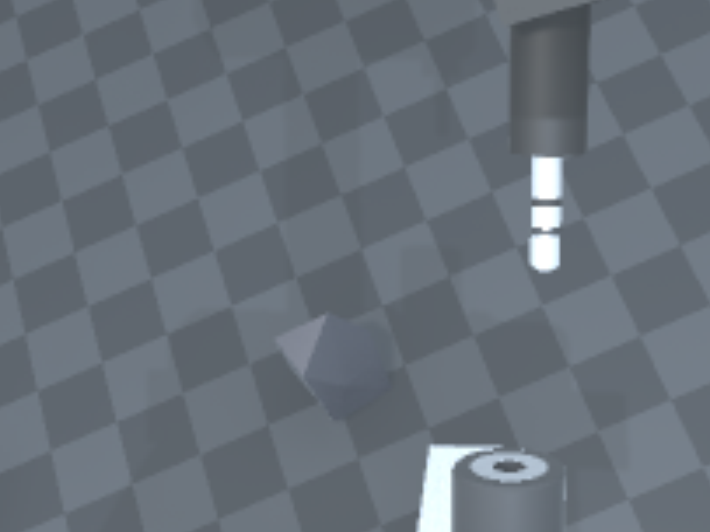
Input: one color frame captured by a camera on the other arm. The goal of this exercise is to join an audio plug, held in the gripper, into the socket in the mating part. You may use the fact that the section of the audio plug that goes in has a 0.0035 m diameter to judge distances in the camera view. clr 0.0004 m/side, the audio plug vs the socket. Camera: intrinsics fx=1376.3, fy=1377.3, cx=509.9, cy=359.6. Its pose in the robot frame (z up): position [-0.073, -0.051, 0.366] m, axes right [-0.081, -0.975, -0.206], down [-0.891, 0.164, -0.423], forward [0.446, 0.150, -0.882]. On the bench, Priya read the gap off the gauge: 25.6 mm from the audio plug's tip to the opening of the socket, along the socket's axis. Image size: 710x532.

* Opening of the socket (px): (509, 466)
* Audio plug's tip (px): (544, 268)
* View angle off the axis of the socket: 69°
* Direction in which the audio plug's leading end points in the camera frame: [-0.02, 0.96, 0.27]
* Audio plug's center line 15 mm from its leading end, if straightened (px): (547, 143)
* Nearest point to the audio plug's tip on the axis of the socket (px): (511, 267)
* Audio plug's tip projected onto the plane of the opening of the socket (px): (540, 468)
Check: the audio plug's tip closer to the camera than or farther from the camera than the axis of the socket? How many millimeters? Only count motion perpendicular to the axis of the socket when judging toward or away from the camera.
0.4 mm closer
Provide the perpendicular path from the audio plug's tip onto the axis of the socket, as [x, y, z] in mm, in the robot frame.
[0.7, 3.9, 0.5]
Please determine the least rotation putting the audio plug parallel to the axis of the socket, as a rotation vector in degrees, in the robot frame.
[0, -1, 0]
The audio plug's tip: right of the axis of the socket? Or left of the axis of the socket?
Right
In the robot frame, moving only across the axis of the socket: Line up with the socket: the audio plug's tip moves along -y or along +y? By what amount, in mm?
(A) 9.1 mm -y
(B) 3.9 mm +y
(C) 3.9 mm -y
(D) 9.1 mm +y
B
